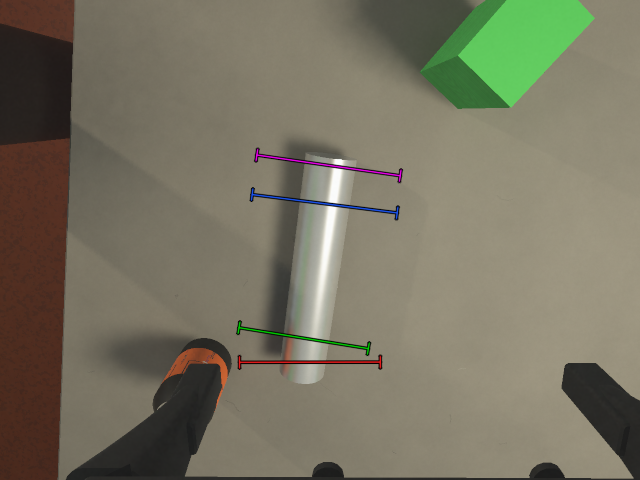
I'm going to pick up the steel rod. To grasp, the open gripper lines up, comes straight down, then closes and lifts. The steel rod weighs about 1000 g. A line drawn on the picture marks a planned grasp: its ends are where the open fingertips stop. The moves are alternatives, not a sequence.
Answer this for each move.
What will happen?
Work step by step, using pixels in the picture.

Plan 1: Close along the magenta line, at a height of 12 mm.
Open fingertips: (256, 155) and (400, 175)
Way in: clear.
The fingers overlap it by 20 mm from their tips.
Width at the pads: 32 mm
Once gripped, the pads press on it head-on.
Weight: about 1000 g
Center of mass: (315, 270), 72 mm horizontally from the middle of where it's gripped
That's more twist than the pads can resist.
Answer: It swings in the fingers, since they grip too far from its center of mass.

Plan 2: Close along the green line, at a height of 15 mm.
Open fingertips: (239, 327) and (368, 348)
Way in: clear.
The fingers overlap it by 17 mm from their tips.
Width at the pads: 32 mm
Once gripped, the pads press on it head-on.
Weight: about 1000 g
Center of mass: (315, 270), 52 mm horizontally from the middle of where it's gripped
That's more twist than the pads can resist.
Answer: It swings in the fingers, since they grip too far from its center of mass.
